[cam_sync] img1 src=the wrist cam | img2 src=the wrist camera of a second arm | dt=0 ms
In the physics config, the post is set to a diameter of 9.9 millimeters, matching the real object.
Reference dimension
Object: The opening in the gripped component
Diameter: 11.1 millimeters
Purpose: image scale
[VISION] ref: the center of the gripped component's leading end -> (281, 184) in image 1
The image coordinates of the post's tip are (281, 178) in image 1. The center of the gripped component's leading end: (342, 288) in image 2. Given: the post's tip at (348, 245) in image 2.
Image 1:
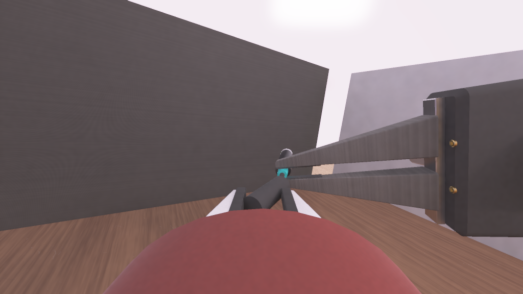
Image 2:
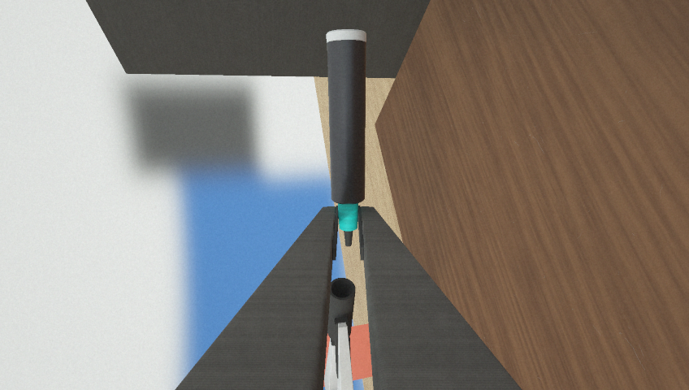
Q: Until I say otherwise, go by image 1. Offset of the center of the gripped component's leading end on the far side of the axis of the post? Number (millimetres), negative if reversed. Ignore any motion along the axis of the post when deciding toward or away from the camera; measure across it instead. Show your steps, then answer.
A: Image 1: leading end at (281, 184), post at (281, 178)
Image 2: leading end at (342, 288), post at (348, 245)
Let g be the gap along the axis, d the offset away from image 1's camera, and s the offset to the right in image 1
s ≈ 1.0 mm
In image 1 it looks 4.4 mm out along the axis: 0.35 g + 0.94 d - 0.01 s = 4.4
In image 2 it looks 21.7 mm out along the axis: 0.89 g - 0.14 d + 0.43 s = 21.7
Solving: g = 23.3 mm, d = -4.0 mm
Answer: -4.0
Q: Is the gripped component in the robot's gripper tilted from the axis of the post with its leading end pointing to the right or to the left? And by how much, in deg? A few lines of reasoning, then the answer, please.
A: Leading end at (281, 184)
30 mm back along its center line: (260, 201)
If it were straight, that would be at (277, 204)
The difference has a component of 17.4 px to the left
At about 1.7 px/mm, that's 17.4 / 1.7 = 10.2 mm
Its back end leans asin(10.2 / 30) = 20° that way, so its leading end points to the right
Answer: 20° right
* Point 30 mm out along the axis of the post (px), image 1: (278, 193)
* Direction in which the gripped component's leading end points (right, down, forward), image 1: [0.51, -0.15, 0.85]
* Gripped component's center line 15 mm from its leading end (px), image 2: (340, 305)
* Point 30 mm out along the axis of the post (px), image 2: (349, 297)
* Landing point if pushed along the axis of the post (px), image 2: (341, 247)
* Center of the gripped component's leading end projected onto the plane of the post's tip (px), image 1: (283, 174)
